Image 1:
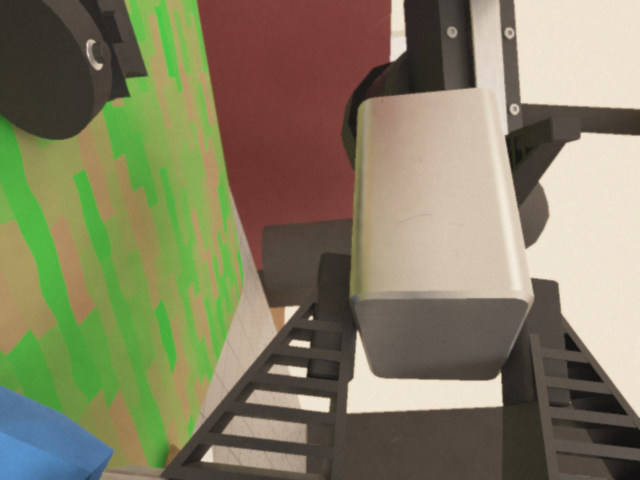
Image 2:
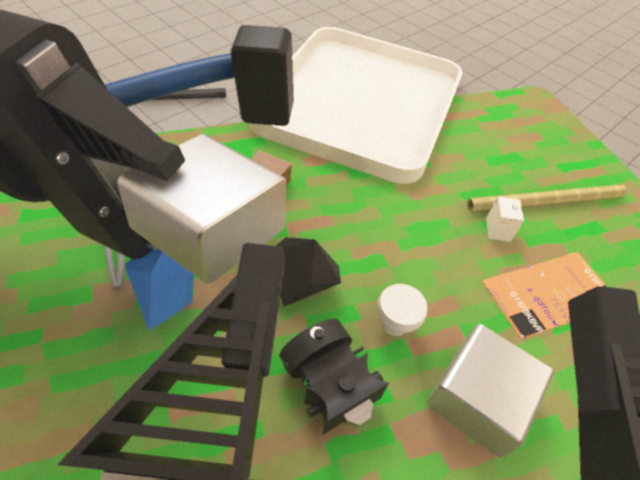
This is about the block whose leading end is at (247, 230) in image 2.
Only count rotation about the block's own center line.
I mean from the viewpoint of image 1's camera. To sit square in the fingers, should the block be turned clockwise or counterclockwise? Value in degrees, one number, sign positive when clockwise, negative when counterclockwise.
+15.1

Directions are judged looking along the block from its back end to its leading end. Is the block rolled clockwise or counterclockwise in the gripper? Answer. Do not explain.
Counterclockwise

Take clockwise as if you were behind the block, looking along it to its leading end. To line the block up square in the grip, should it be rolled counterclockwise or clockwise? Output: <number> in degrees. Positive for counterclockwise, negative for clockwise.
-15.1
